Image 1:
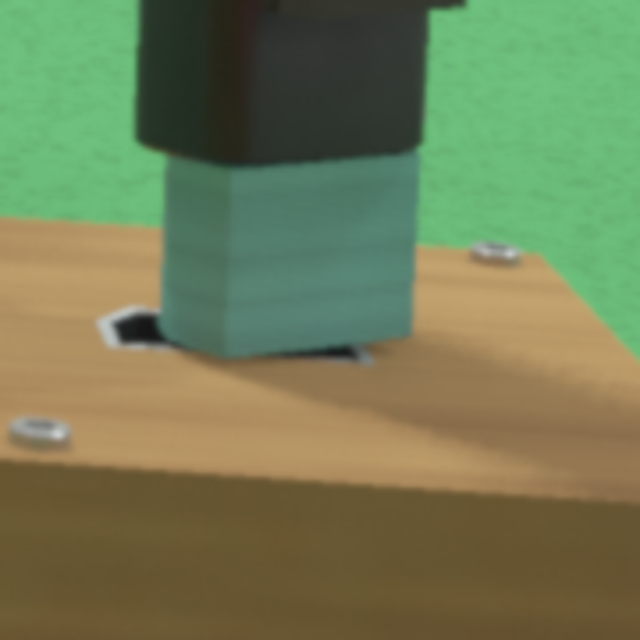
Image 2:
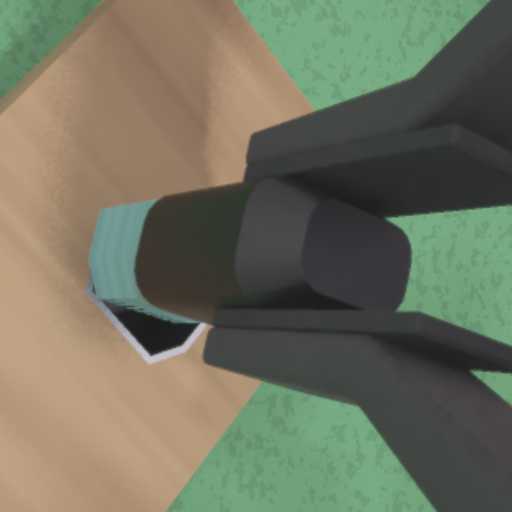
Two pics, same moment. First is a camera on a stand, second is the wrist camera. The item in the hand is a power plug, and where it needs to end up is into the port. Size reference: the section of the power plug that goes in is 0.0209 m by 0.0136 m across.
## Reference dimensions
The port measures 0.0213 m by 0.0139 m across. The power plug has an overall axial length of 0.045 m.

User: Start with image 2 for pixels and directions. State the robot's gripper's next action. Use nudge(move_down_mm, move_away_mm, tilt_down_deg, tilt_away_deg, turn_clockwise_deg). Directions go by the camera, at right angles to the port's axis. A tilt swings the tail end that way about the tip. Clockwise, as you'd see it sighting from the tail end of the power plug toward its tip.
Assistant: nudge(3.9, 0.5, -3, -1, 30)
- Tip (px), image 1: (271,334)
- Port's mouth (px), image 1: (229,334)
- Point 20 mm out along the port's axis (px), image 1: (251,114)
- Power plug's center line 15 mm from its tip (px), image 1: (277,168)
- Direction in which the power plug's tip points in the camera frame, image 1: [-0.02, 0.99, 0.16]
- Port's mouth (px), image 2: (147,293)
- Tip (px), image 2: (144,269)
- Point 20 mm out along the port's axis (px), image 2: (223,284)
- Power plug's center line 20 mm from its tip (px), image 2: (222,265)
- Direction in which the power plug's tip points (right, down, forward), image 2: [-0.44, 0.00, 0.90]
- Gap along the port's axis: 0.7 mm
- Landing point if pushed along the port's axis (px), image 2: (141,270)
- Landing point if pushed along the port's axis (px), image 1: (270,342)
